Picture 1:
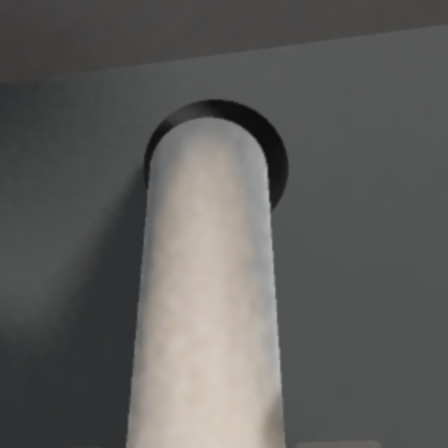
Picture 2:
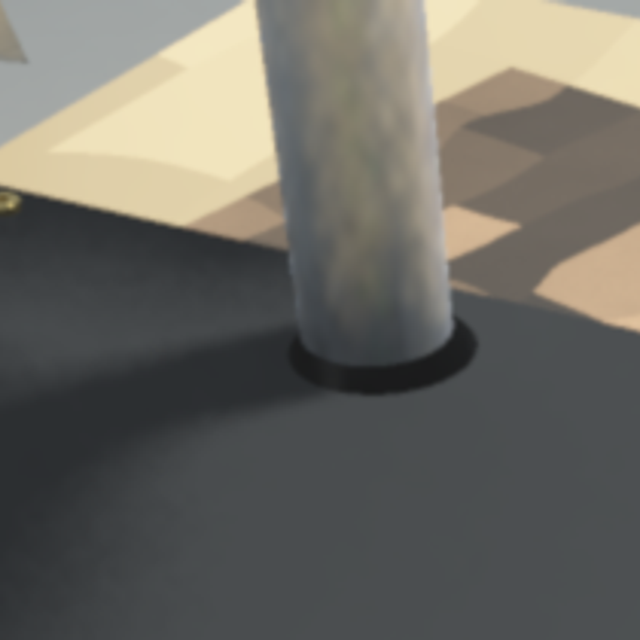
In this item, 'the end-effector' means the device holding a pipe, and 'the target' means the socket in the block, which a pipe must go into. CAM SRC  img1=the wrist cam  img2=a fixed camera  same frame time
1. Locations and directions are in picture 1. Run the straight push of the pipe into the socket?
Yes. It's lined up and straight, so push it straight in.
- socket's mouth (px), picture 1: (215, 171)
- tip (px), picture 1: (208, 174)
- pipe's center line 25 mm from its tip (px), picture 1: (207, 279)
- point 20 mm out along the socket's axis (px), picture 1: (215, 251)
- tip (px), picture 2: (376, 328)
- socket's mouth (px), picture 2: (383, 348)
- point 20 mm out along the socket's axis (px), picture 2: (362, 157)
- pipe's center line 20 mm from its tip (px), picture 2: (354, 135)
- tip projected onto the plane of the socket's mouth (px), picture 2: (378, 344)
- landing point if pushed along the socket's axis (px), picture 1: (208, 168)
